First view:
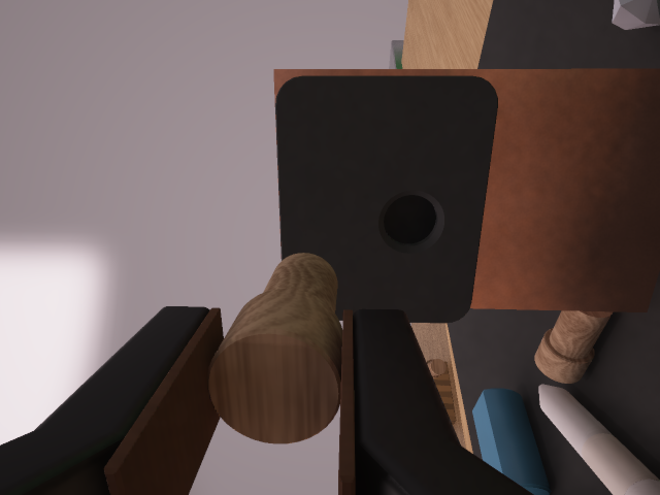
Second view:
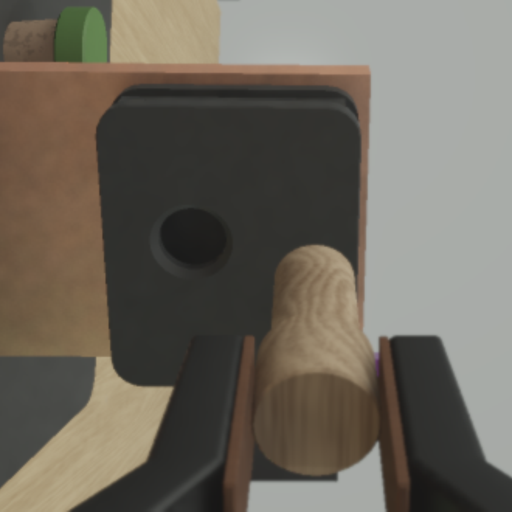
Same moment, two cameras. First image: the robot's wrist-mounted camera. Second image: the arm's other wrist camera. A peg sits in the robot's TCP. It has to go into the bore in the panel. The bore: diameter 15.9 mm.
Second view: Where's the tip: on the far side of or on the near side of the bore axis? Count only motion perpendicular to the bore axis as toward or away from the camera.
near side
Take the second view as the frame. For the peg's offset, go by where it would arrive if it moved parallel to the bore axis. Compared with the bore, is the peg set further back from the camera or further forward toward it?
Further forward
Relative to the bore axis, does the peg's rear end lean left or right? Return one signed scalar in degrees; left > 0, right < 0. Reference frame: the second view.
-1
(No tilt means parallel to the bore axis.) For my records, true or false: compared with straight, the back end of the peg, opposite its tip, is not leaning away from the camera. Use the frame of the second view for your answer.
False
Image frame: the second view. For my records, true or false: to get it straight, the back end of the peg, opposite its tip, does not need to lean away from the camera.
True
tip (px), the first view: [304, 284]
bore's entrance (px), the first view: [411, 222]
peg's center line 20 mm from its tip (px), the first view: [292, 325]
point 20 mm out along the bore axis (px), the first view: [423, 245]
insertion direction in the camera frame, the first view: [0.04, -0.34, 0.94]
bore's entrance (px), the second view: [191, 242]
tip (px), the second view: [314, 280]
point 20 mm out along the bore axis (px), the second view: [177, 288]
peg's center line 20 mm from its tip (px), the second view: [315, 344]
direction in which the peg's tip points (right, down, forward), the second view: [-0.01, -0.31, 0.95]
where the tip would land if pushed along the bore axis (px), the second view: [314, 215]
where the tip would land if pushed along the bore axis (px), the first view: [314, 244]
